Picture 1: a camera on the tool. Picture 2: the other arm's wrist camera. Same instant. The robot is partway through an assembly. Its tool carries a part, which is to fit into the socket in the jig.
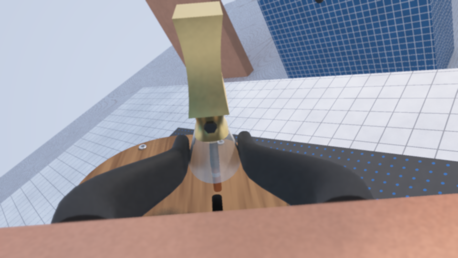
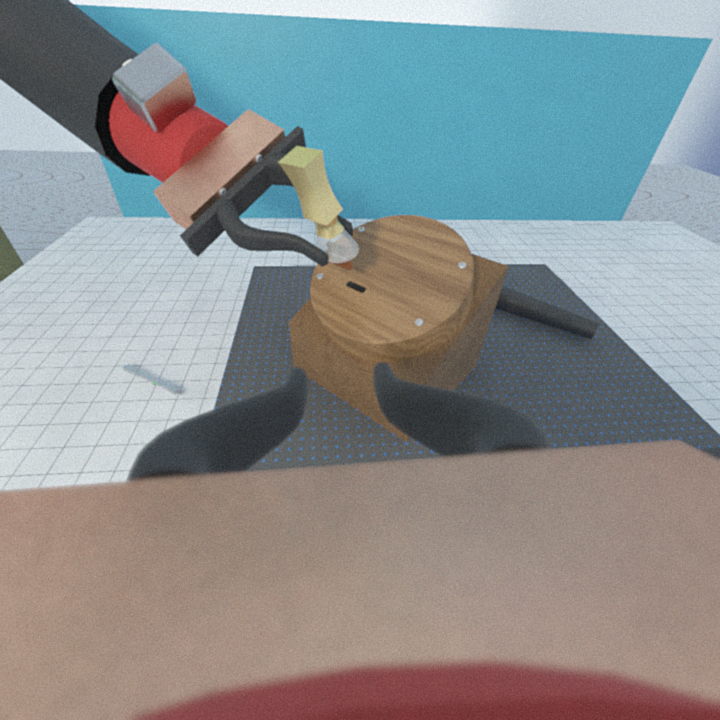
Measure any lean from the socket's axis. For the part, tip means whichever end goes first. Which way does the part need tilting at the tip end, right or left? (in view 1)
Left
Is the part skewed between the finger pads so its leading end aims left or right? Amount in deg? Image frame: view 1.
2° right
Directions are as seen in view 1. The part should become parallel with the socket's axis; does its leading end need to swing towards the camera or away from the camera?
towards
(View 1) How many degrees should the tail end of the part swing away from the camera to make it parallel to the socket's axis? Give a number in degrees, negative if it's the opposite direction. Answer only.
3
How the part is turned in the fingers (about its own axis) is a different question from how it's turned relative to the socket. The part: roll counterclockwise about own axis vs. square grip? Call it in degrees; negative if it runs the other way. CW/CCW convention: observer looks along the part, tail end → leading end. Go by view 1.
0
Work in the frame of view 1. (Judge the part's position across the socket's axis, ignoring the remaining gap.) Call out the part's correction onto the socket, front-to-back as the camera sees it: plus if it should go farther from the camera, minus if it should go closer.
+3.7 mm
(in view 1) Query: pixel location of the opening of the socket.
[217, 206]
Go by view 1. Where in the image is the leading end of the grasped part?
[217, 180]
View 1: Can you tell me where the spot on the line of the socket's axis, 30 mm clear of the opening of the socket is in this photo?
[214, 159]
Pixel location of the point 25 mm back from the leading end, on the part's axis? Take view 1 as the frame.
[212, 136]
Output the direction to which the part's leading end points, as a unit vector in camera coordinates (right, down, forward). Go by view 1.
[0.06, 0.82, 0.57]
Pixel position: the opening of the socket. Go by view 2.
[356, 286]
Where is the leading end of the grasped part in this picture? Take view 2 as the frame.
[343, 265]
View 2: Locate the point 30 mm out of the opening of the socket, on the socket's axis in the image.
[344, 256]
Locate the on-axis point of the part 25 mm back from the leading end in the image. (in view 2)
[331, 235]
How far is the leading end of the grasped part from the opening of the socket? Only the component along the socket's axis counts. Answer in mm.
20.5 mm
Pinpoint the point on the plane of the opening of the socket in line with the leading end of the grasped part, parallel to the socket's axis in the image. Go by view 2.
[351, 285]
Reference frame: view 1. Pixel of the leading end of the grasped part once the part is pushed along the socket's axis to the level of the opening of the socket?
[218, 211]
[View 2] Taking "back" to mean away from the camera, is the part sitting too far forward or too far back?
too far back
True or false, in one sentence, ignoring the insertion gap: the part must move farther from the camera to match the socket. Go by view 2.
False, it must not move farther from the camera.
